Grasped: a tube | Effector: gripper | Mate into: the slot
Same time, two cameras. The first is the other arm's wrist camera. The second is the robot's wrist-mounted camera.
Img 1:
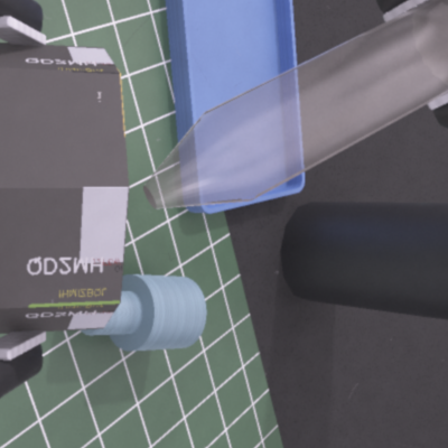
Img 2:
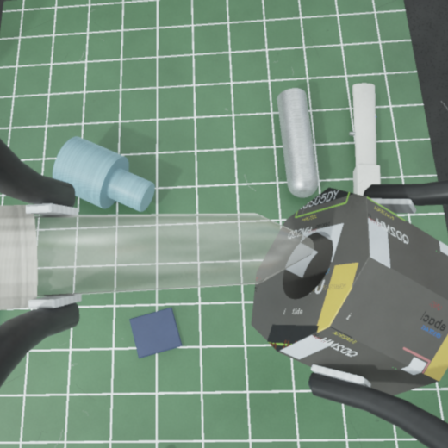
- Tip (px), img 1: (149, 197)
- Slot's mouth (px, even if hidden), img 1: (105, 188)
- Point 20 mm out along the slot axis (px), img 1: (201, 188)
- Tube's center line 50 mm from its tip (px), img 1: (353, 90)
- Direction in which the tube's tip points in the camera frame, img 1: [-0.85, 0.45, -0.29]
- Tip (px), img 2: (309, 246)
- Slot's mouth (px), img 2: (306, 264)
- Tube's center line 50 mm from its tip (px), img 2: (144, 252)
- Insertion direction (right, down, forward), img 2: [0.85, 0.42, 0.31]
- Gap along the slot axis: 7 mm
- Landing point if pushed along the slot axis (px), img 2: (327, 257)
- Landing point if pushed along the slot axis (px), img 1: (112, 197)

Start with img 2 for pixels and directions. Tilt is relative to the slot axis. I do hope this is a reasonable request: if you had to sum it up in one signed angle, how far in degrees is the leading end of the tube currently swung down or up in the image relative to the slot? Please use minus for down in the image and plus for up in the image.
+26°

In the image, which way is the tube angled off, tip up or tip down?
Tip up

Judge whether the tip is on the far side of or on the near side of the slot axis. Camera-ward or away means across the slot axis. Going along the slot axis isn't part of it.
Near side

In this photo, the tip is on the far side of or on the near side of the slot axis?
Near side

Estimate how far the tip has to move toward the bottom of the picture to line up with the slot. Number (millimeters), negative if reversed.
5

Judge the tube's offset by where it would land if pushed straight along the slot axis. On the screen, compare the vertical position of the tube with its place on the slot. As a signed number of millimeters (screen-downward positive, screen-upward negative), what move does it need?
+5 mm
